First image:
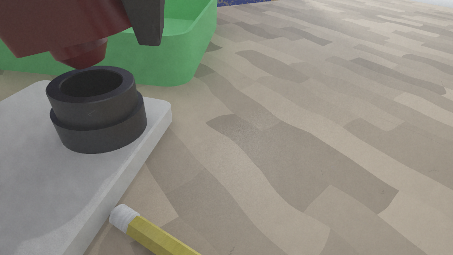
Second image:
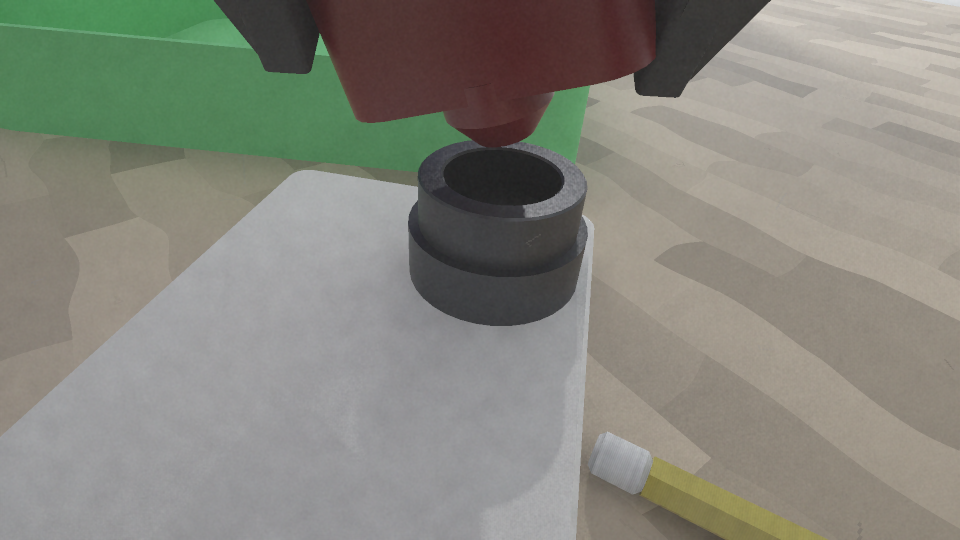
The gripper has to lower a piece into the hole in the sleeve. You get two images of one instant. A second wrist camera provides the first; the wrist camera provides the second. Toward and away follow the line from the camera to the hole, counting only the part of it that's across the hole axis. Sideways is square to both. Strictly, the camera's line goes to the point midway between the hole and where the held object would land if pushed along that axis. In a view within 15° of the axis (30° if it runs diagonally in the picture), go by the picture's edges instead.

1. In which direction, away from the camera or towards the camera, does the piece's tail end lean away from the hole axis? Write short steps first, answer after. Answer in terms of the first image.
If it were straight, the piece would be seen about 68° from end-on
It's seen about 78° from end-on
Its tail end leans 78 - 68 = 10° away from the camera, so its leading end points towards the camera
=> away

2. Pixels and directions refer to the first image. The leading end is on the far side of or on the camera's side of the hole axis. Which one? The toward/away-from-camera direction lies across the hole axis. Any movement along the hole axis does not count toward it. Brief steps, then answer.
The first image: leading end at (91, 62), hole at (92, 81)
The second image: leading end at (505, 132), hole at (502, 173)
Let g be the gap along the axis, d the offset away from the first image's camera, and s the offset to the right in the first image
s ≈ 1.5 mm
In the first image it looks 7.2 mm out along the axis: 0.9 g + 0.43 d = 7.2
In the second image it looks -0.2 mm across the axis (right is positive): -0.57 d + 0.82 s = -0.2
Solving: g = 6.8 mm, d = 2.5 mm
=> far side

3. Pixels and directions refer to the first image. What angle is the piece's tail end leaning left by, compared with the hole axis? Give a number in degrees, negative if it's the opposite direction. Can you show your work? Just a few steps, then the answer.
Leading end at (91, 62)
20 mm back along its center line: (56, 8)
If it were straight, that would be at (74, 6)
The difference has a component of 18.0 px left
At about 3.4 px/mm, that's 18.0 / 3.4 = 5.3 mm
Its tail end leans asin(5.3 / 20) = 15° that way, so its leading end points right
=> 15

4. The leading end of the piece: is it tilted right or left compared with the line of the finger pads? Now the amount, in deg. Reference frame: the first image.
right, 18°
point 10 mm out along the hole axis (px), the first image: (84, 57)
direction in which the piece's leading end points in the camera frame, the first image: [0.25, 0.77, 0.59]
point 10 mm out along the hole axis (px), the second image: (507, 122)
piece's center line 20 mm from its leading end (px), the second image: (478, 17)
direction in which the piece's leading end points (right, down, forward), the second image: [0.25, 0.77, 0.59]
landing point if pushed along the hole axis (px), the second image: (502, 166)
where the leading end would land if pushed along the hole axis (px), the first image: (95, 78)

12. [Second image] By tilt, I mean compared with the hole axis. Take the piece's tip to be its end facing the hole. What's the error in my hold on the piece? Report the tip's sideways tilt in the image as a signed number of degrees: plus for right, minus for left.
18°
